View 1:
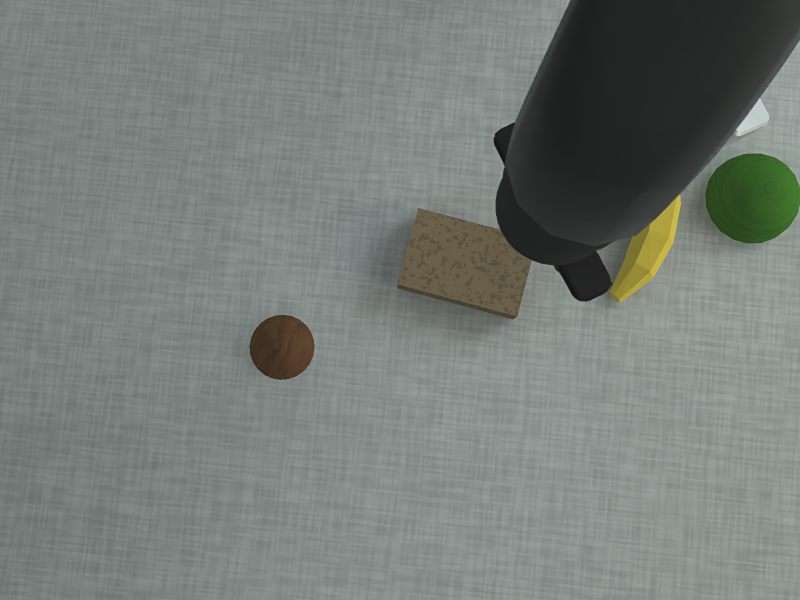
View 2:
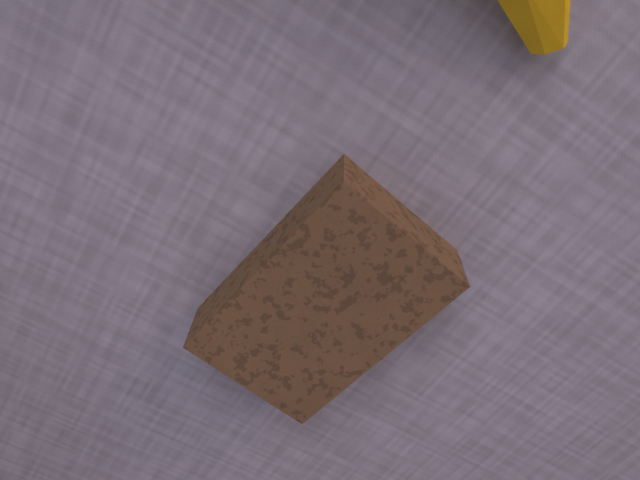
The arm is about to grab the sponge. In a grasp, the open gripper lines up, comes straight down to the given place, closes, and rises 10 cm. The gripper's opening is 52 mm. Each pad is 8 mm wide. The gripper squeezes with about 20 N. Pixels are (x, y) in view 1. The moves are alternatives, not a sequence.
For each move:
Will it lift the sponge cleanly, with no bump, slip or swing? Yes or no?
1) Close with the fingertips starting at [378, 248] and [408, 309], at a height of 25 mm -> No
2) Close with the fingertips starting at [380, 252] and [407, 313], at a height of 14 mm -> No
